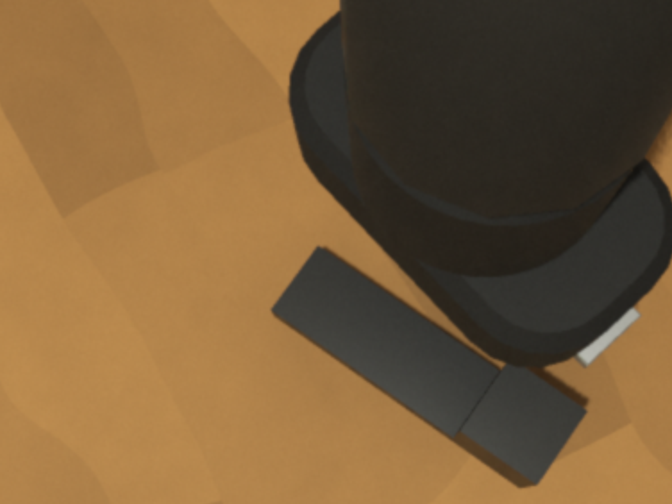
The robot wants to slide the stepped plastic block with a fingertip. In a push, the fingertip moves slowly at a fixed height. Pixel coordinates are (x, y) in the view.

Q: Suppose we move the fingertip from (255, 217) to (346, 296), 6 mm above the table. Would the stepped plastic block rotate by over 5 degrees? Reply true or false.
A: false
